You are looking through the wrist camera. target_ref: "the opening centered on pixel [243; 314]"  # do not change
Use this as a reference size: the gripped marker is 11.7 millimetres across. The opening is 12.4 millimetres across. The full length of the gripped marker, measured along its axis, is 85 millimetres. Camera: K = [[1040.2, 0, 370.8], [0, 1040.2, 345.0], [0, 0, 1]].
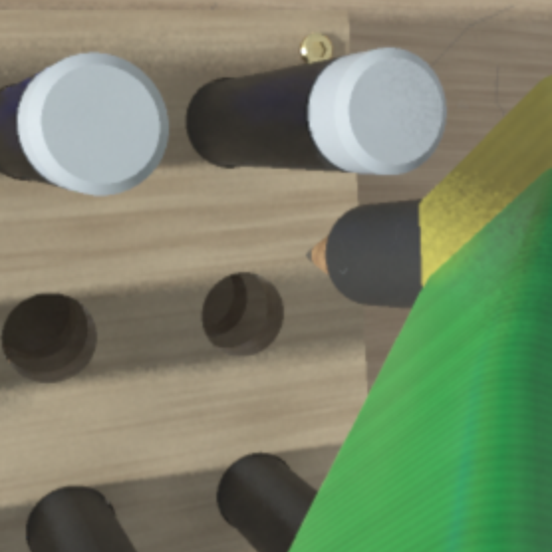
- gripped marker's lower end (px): x=310, y=255
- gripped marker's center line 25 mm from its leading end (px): x=403, y=254
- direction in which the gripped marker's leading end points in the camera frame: [-0.46, -0.08, 0.89]
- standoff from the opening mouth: 16.1 mm
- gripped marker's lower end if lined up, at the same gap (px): x=280, y=332
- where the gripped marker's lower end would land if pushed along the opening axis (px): x=270, y=244
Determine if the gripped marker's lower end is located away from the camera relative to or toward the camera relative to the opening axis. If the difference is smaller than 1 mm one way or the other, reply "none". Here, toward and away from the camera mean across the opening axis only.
none
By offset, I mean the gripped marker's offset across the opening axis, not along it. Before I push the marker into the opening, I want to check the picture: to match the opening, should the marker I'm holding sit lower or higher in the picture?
lower
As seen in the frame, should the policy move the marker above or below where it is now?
Below
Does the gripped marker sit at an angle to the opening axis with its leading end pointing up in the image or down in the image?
down
